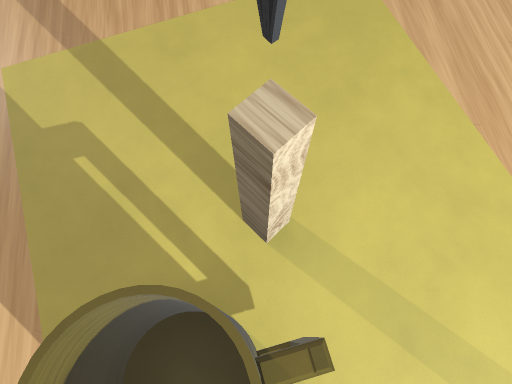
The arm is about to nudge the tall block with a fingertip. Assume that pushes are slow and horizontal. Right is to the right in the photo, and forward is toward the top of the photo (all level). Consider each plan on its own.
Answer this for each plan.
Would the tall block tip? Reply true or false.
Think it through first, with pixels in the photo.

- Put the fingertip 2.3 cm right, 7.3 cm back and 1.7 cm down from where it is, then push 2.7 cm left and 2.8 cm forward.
Center of mass: [268, 184]
Path: [328, 203] to [262, 144]
The push is 9.9 cm up, and the edge of the base is 1.2 cm past the center of mass.
Tipping takes table friction over about 0.1, and most tables have more.
Answer: true

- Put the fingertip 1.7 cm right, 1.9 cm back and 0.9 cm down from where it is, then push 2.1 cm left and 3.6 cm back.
Center of mass: [268, 184]
Path: [308, 84] to [262, 156]
The push is 10.7 cm up, and the edge of the base is 1.3 cm past the center of mass.
Tipping takes table friction over about 0.1, and most tables have more.
Answer: true
